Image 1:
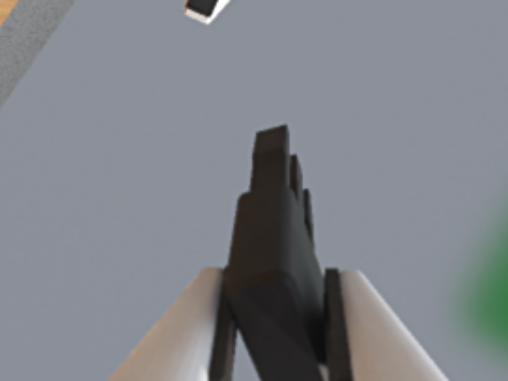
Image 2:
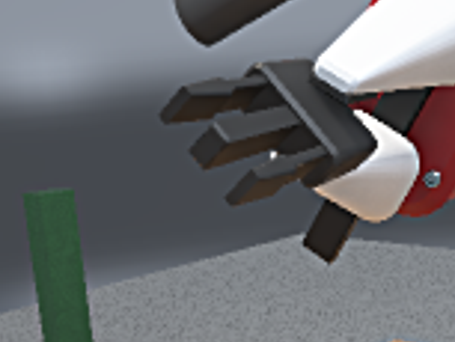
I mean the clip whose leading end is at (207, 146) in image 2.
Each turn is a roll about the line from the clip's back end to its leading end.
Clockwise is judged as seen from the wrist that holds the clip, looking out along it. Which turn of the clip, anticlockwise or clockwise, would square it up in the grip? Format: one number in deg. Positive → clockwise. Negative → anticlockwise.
+18
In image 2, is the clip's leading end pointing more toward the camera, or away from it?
Toward
